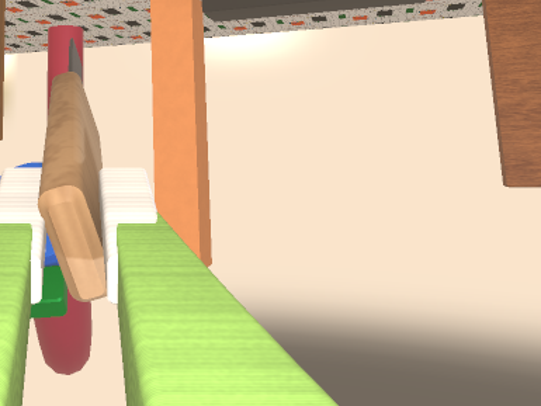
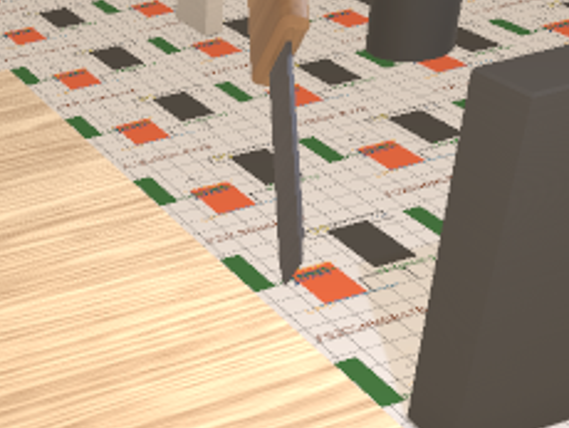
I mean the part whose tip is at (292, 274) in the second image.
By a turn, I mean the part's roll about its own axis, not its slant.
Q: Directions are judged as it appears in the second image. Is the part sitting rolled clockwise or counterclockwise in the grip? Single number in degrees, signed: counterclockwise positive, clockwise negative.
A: -18
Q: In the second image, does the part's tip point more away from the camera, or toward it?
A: Toward
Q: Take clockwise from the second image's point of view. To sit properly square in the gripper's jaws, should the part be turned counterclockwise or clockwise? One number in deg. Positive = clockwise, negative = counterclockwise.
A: -18
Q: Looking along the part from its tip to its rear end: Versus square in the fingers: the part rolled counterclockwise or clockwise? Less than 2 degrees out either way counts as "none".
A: Clockwise
